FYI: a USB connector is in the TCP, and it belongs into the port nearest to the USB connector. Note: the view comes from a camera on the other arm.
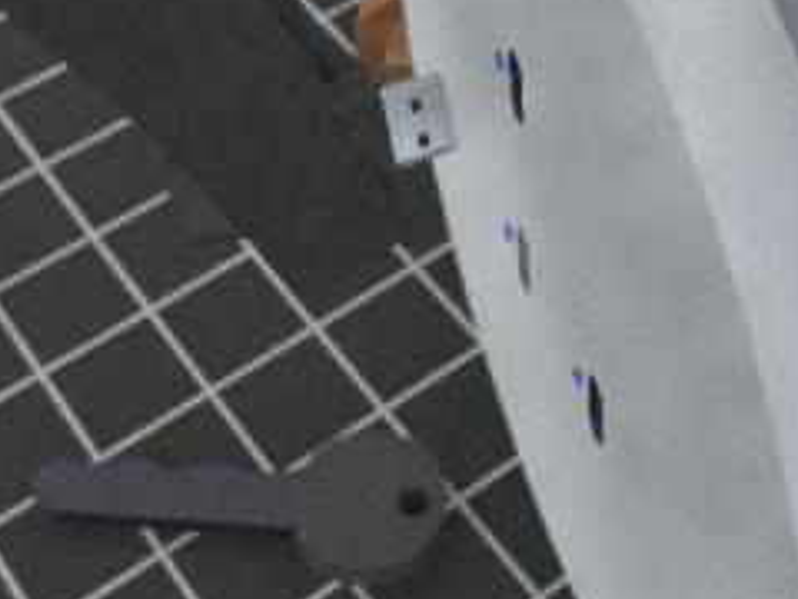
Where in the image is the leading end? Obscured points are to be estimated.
(447, 110)
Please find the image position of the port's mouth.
(516, 87)
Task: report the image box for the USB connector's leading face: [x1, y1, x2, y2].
[437, 71, 457, 150]
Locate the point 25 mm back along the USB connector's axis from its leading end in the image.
(208, 181)
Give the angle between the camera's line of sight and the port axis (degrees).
77°
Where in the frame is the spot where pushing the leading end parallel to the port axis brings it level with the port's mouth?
(507, 92)
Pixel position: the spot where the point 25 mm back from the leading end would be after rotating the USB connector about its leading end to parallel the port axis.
(208, 181)
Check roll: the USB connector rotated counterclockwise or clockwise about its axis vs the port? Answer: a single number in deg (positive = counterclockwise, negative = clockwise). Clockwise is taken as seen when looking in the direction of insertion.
31
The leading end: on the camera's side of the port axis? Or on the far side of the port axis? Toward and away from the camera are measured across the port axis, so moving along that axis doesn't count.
Far side
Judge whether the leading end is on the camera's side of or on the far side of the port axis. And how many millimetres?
Far side, 5 mm
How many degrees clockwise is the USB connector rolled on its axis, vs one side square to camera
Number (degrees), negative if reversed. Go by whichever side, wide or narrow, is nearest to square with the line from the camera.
17
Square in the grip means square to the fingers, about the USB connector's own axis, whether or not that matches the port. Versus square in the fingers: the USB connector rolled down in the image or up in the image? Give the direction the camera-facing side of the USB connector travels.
Up
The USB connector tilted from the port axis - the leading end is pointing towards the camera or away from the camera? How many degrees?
0°
